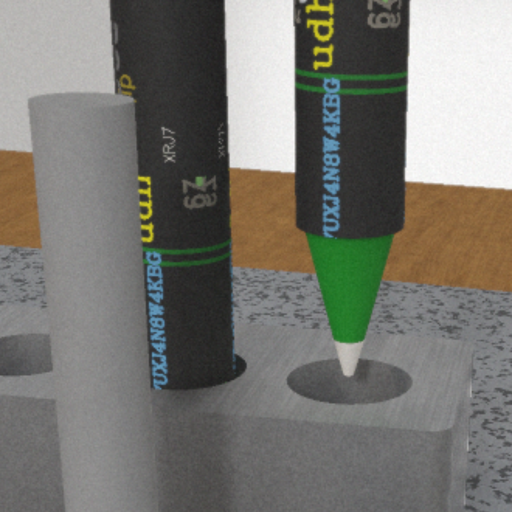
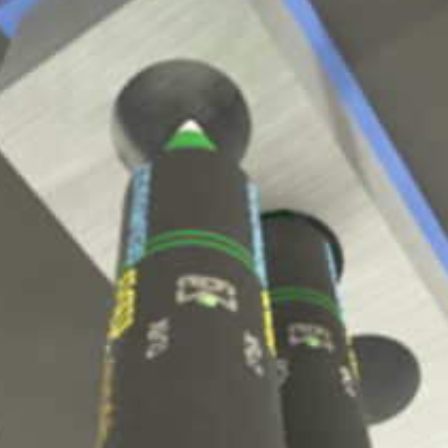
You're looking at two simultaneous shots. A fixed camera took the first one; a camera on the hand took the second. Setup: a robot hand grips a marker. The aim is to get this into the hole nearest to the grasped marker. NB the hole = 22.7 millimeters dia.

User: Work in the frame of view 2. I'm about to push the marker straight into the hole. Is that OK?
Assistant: Yes. It's lined up and straight, so slide it straight in.
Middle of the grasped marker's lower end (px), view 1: (348, 374)
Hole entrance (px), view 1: (349, 380)
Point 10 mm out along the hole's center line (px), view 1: (350, 327)
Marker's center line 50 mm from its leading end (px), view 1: (351, 85)
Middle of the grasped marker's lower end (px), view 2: (189, 127)
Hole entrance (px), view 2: (180, 129)
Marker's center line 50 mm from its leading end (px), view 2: (190, 299)
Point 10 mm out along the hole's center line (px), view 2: (180, 156)
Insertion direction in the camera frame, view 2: [0.00, -0.62, 0.78]
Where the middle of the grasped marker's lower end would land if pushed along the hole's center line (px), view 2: (189, 122)
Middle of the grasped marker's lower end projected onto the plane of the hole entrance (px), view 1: (348, 384)
